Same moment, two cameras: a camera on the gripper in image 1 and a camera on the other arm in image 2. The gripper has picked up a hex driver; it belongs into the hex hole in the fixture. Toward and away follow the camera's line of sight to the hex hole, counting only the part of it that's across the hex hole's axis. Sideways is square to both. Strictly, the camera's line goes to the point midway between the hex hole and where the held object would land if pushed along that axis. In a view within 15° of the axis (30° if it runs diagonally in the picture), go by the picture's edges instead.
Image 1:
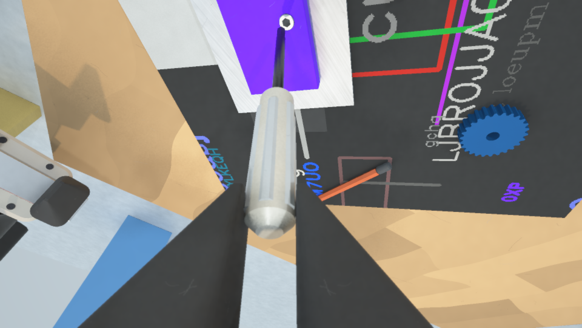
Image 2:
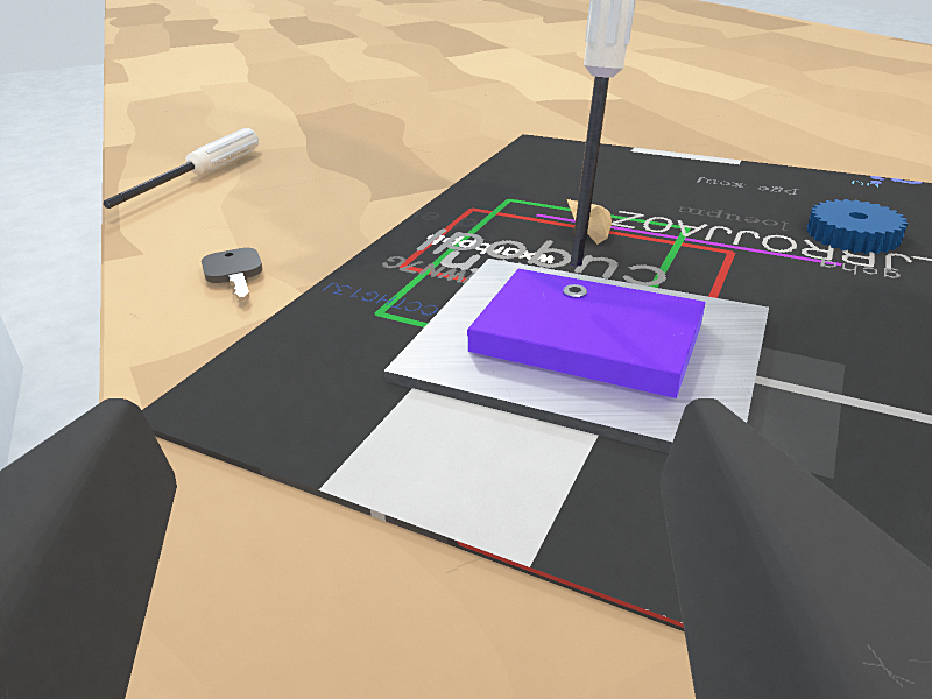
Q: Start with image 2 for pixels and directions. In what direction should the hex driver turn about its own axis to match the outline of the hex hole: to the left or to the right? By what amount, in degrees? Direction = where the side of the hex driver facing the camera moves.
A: Unclear from this view: somewhere between 11° left and 18° right. A closer look or another angle would help.
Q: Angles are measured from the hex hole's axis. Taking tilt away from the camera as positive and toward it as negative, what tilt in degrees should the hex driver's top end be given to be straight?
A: -10°
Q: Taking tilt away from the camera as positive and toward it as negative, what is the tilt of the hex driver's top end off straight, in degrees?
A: +10°
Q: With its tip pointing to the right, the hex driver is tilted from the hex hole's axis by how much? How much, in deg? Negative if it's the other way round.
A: -4
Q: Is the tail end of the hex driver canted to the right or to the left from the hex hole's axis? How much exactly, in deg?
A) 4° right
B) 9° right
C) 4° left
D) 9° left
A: A
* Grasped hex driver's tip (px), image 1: (281, 30)
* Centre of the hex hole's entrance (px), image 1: (286, 22)
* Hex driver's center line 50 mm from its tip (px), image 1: (278, 79)
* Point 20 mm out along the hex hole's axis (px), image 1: (278, 38)
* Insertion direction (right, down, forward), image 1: [0.19, -0.73, 0.65]
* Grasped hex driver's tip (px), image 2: (576, 264)
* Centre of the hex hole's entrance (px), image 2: (575, 289)
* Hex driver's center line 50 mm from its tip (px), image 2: (596, 118)
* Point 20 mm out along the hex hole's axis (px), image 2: (578, 239)
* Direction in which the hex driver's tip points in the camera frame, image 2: [-0.07, 0.91, 0.40]
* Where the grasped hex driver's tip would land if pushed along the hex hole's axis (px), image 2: (574, 290)
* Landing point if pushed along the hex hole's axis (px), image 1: (285, 22)
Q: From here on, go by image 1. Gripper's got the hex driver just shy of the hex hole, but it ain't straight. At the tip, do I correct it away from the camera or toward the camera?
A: Toward
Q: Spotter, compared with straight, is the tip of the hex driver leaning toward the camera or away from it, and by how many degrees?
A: Away from the camera, 6°
